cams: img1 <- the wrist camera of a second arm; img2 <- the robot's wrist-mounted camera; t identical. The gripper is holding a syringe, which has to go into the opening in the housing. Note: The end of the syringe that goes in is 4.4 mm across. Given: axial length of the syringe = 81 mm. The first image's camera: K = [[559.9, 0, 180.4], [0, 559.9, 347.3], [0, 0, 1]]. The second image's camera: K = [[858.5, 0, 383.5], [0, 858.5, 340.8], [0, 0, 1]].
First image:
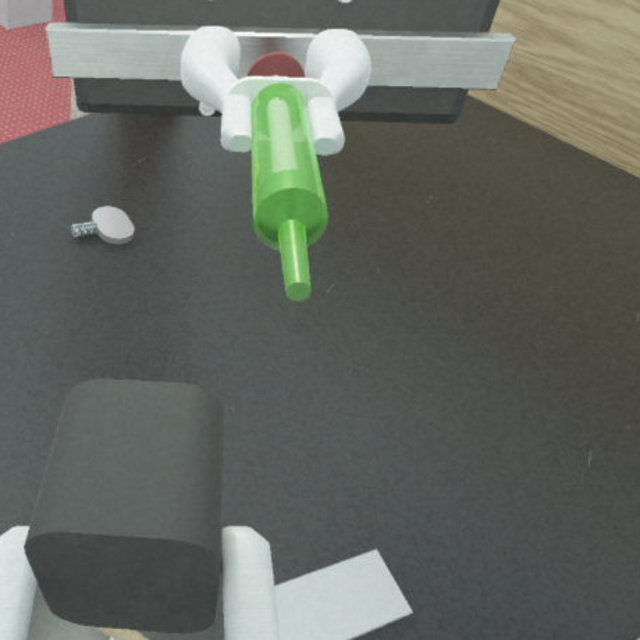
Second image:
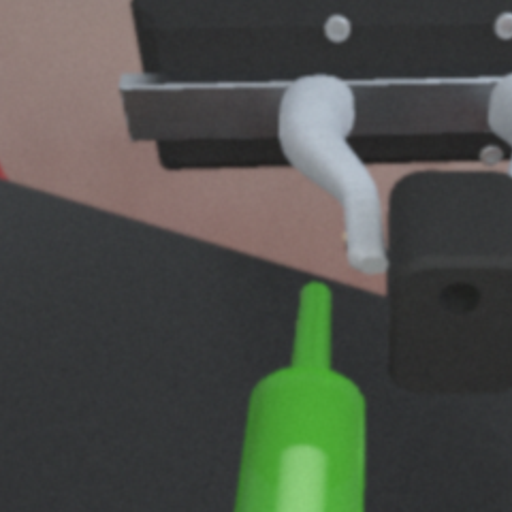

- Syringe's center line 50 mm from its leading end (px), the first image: (281, 139)
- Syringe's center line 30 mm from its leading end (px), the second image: (301, 492)
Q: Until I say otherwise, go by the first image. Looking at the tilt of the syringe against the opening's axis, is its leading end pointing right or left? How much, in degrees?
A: Left, 0.2 deg
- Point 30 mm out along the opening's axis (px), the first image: (171, 279)
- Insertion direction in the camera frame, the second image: [-0.01, -0.69, 0.72]
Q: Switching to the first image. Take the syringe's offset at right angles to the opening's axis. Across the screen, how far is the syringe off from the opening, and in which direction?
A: 20.3 mm to the right
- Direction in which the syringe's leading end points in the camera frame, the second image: [-0.01, -0.70, 0.72]
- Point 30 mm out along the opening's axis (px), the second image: (478, 462)
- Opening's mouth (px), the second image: (459, 298)
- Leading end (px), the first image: (298, 291)
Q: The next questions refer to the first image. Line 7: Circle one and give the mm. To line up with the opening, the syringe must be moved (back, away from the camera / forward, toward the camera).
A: Back, away from the camera, 11.2 mm
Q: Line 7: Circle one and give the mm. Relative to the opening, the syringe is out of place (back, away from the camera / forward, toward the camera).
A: Forward, toward the camera, 11.2 mm
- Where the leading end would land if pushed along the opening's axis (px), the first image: (306, 357)
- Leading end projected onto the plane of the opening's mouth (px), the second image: (320, 230)
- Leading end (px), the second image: (316, 293)
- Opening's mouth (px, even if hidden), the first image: (154, 408)
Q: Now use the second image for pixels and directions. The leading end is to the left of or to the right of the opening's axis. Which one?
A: Left
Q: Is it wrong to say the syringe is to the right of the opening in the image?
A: Yes
